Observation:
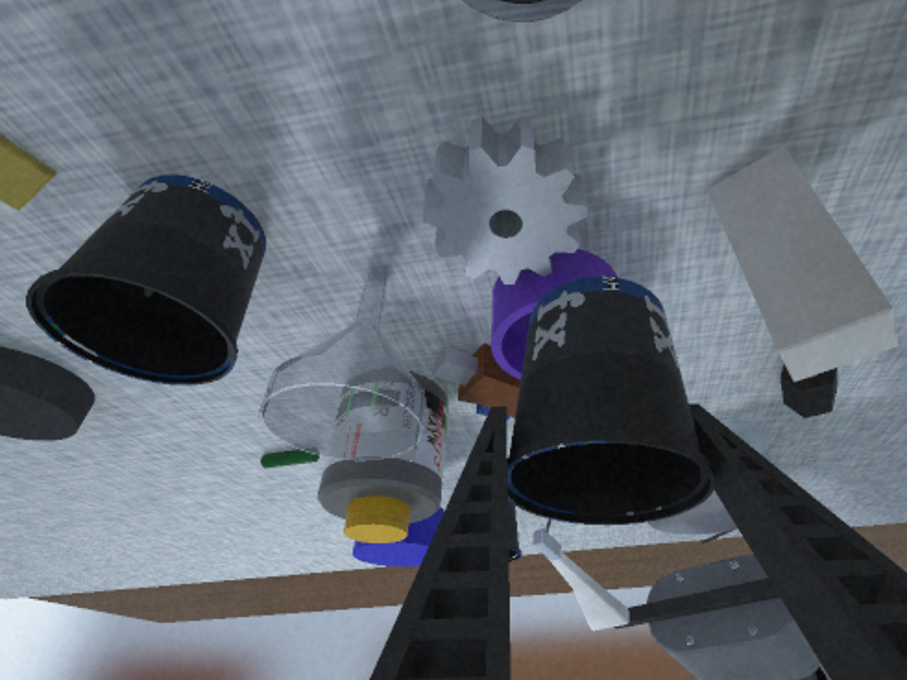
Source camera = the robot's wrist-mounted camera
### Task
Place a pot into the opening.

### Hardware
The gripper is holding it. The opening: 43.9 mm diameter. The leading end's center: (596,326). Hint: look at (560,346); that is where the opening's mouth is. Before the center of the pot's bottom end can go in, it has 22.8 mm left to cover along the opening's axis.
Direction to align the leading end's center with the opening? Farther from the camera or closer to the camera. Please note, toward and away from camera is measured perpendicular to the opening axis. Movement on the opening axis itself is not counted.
Farther

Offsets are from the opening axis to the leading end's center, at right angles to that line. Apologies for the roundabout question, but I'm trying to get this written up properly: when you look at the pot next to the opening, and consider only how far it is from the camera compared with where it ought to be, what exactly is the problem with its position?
It's too close to the camera

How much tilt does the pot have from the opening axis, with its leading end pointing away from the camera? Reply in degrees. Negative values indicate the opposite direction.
0.9

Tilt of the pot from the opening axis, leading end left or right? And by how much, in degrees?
Right, 4.9°

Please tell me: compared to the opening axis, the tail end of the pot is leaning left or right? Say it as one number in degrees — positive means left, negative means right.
4.9
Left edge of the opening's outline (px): (502,354)
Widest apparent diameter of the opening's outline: 119 px
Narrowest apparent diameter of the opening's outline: 74 px
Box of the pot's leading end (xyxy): [529, 276, 665, 366]
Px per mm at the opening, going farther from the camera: 1.7
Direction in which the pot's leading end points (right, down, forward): [0.05, -0.81, 0.59]
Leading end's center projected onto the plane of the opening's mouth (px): (587,271)
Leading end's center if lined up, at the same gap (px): (565,398)
